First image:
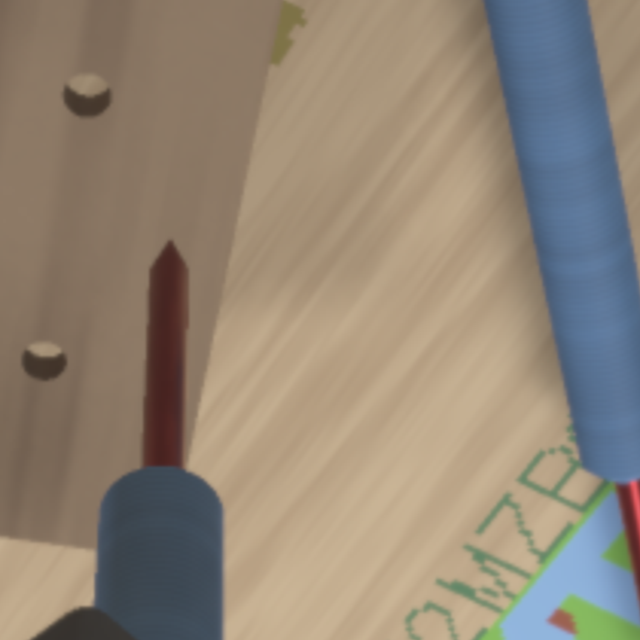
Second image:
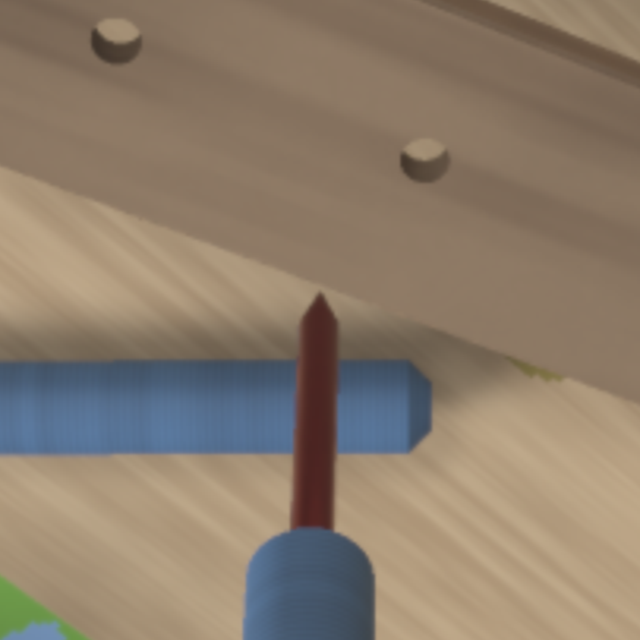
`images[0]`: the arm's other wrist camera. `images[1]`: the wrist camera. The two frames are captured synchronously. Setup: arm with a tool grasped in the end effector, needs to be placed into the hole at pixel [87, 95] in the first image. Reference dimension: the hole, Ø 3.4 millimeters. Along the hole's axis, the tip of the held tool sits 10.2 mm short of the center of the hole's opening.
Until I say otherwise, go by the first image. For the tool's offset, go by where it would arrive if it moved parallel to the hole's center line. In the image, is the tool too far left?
No

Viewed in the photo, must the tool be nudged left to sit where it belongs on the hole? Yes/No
Yes

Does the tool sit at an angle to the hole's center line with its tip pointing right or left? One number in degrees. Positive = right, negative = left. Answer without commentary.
0

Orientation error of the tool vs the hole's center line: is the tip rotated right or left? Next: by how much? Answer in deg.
0 degrees

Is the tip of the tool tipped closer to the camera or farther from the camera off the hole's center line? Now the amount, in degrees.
0 degrees

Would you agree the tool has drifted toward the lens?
No
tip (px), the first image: (170, 242)
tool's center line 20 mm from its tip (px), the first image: (165, 406)
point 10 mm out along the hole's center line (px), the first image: (81, 167)
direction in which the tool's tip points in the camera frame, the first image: [0.03, -0.62, 0.78]
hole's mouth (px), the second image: (425, 161)
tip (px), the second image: (320, 294)
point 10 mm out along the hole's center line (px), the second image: (426, 235)
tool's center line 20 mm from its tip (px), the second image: (314, 465)
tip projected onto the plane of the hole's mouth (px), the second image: (322, 217)
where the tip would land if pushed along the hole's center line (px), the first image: (172, 168)
